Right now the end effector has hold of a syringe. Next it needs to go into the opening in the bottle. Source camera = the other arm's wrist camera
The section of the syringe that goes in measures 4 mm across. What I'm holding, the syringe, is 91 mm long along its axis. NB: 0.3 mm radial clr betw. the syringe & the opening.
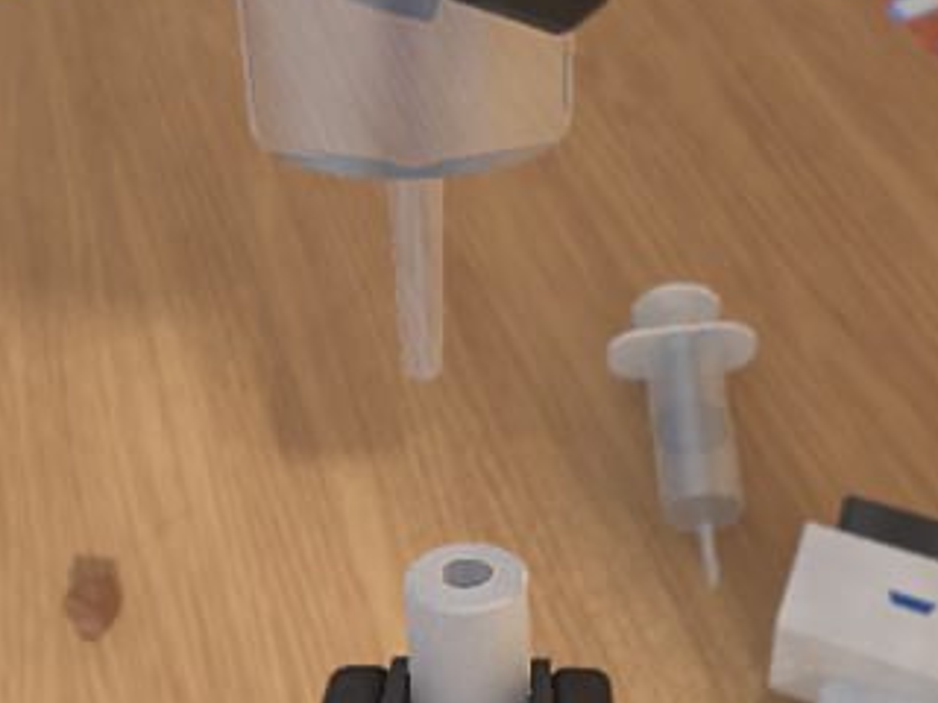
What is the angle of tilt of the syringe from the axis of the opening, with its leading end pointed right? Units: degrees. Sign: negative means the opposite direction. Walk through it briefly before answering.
Leading end at (422, 368)
20 mm back along its center line: (413, 132)
If it were straight, that would be at (411, 119)
The difference has a component of 2.4 px right
At about 13.83 px/mm, that's 2.4 / 13.83 = 0.2 mm
Its back end leans asin(0.2 / 20) = 1° that way, so its leading end points left
Final answer: -1
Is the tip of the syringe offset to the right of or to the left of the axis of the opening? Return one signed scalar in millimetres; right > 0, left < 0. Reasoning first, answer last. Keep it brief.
Leading end at (422, 368), opening at (466, 573)
Gap along the axis ≈ 19.2 mm
Pushed straight in, it lands at (432, 576)
Its miss has a component of 33.3 px left
Scale that way ≈ 11.79 px/mm
Offset = 33.3 / 11.79 = 2.8 mm
Final answer: -2.8
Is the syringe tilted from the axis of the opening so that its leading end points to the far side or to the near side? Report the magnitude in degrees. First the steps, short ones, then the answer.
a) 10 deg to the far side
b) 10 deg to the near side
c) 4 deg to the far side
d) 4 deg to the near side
If it were straight, the syringe would be seen about 67° from end-on
It's seen about 57° from end-on
Its back end leans 67 - 57 = 10° to the near side, so its leading end points to the far side
Final answer: a
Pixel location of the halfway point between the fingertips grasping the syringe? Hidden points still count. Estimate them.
(437, 12)
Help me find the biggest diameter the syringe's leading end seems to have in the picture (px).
40 px
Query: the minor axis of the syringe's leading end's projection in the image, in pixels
21 px
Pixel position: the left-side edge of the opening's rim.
(439, 574)
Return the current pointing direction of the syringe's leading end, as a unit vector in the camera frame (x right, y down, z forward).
[-0.01, 0.88, 0.48]
